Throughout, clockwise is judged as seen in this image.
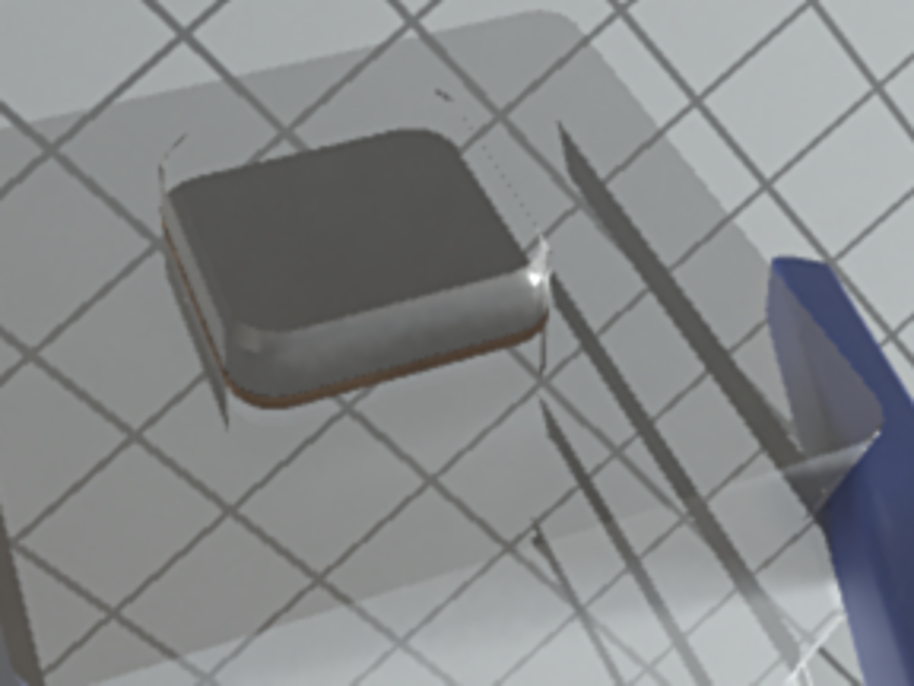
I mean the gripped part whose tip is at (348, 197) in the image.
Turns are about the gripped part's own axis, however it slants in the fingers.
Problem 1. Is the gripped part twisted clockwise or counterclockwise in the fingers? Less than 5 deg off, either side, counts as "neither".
counterclockwise
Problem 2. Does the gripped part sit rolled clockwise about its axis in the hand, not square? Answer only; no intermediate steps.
no
